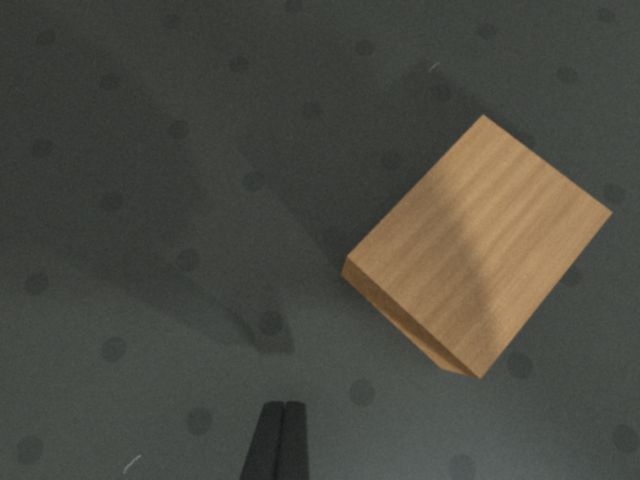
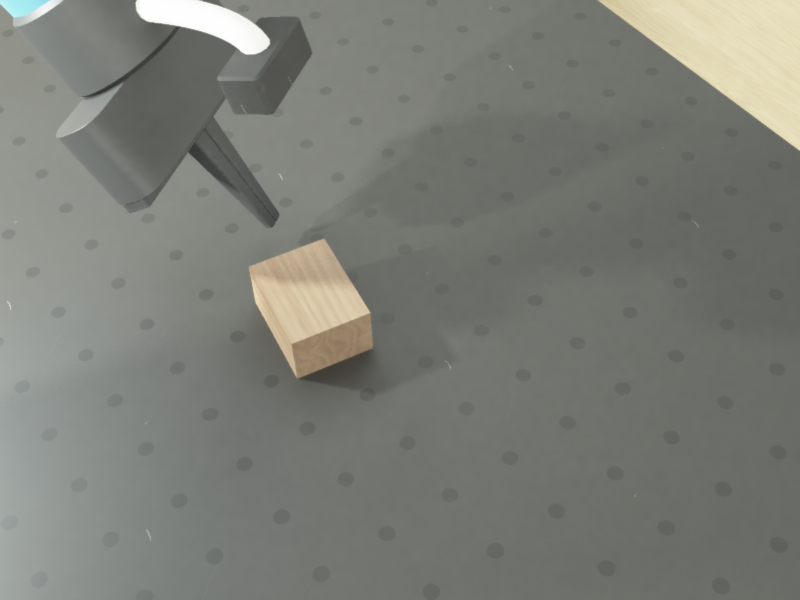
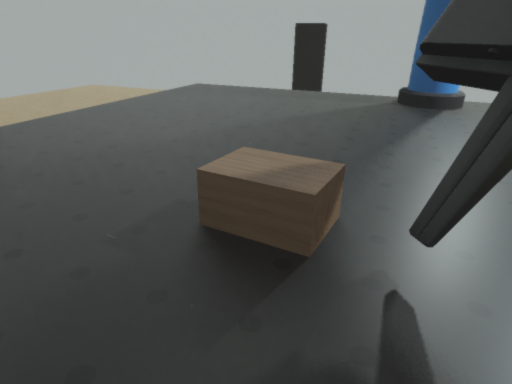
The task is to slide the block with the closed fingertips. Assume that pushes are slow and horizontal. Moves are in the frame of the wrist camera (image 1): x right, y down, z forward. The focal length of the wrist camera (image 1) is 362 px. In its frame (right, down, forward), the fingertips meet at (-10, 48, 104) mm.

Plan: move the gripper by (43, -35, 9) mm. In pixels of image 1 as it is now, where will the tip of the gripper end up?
(423, 280)

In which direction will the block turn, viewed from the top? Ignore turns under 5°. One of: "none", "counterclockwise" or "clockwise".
none

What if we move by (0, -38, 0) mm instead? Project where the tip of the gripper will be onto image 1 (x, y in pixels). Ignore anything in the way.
(285, 275)

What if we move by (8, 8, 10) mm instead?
(314, 416)

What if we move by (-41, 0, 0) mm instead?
(142, 406)
